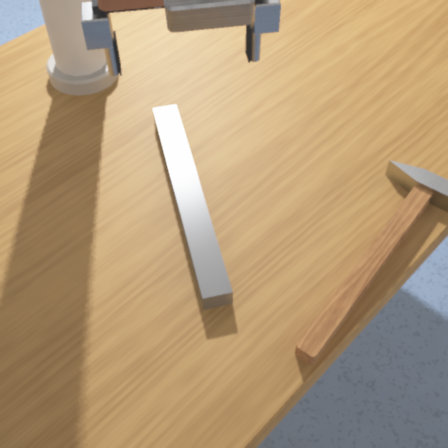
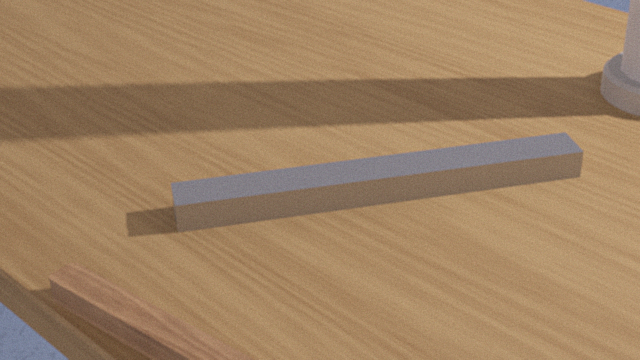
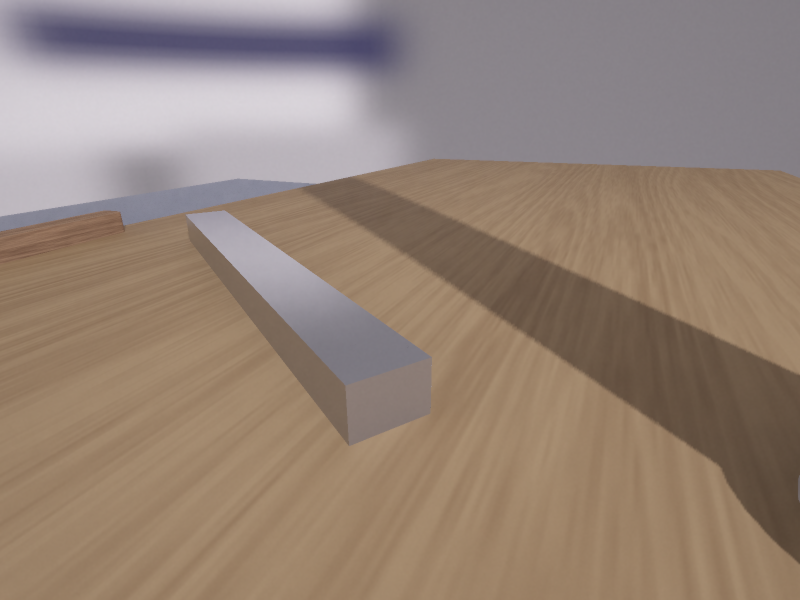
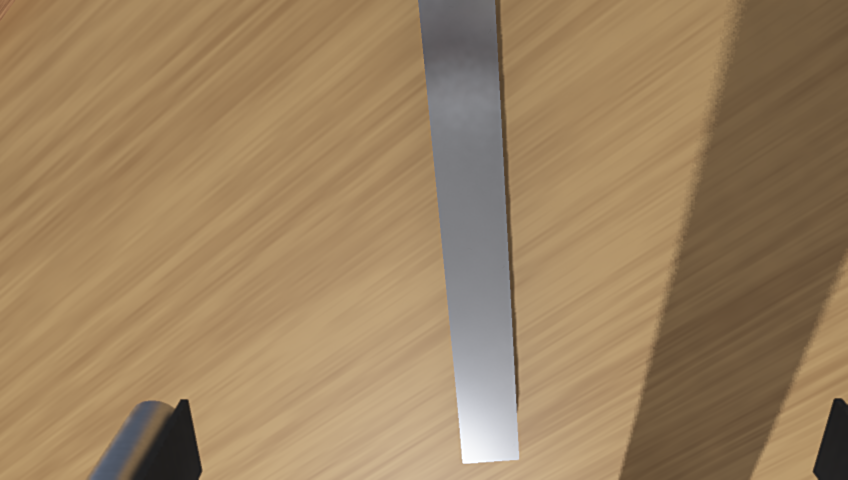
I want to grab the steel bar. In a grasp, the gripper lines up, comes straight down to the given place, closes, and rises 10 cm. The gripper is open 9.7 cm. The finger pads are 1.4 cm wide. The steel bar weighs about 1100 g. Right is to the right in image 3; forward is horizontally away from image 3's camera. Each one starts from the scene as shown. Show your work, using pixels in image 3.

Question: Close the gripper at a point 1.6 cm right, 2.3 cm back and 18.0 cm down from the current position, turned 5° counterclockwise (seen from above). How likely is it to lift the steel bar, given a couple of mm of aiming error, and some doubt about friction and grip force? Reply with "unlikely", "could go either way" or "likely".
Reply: Open fingertips: [152, 287] and [341, 255]
Their height above the table: 1.1 cm
Way in: clear.
The fingers overlap it by 0.8 cm from their tips.
Width at the pads: 2.7 cm
Once gripped, the pads press on it head-on.
Weight: about 1100 g
Center of mass: [258, 273], 0.2 cm horizontally from the middle of where it's gripped
The pads can hold that.
Answer: likely

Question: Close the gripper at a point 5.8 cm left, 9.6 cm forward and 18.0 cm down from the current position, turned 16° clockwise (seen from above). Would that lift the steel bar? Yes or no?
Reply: Open fingertips: [137, 224] and [271, 218]
Their height above the table: 1.1 cm
Way in: clear.
The fingers overlap it by 0.9 cm from their tips.
They only catch its edge, so the first finger pushes it aside.
Answer: No

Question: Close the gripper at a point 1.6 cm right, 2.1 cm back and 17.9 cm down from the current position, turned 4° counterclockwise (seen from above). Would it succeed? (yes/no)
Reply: Open fingertips: [154, 285] and [342, 254]
Their height above the table: 1.2 cm
Way in: clear.
The fingers overlap it by 0.8 cm from their tips.
Width at the pads: 2.7 cm
Once gripped, the pads press on it head-on.
Weight: about 1100 g
Center of mass: [258, 273], 0.4 cm horizontally from the middle of where it's gripped
The pads can hold that.
Answer: yes

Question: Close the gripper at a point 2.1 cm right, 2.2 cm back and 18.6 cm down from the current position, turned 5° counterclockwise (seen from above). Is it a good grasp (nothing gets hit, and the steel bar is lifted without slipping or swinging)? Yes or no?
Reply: Open fingertips: [167, 298] and [351, 264]
Their height above the table: 0.5 cm
Way in: clear.
The fingers overlap it by 1.4 cm from their tips.
Width at the pads: 2.7 cm
Once gripped, the pads press on it head-on.
Weight: about 1100 g
Center of mass: [258, 273], 0.0 cm horizontally from the middle of where it's gripped
The pads can hold that.
Answer: Yes

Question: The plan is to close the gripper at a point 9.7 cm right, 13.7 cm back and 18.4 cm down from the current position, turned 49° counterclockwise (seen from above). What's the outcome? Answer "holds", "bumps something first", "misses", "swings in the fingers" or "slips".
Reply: Open fingertips: [374, 550] and [449, 332]
Their height above the table: 0.8 cm
Way in: clear.
The fingers overlap it by 1.2 cm from their tips.
They meet a corner or a slope.
That's too steep for friction to hold.
Answer: slips
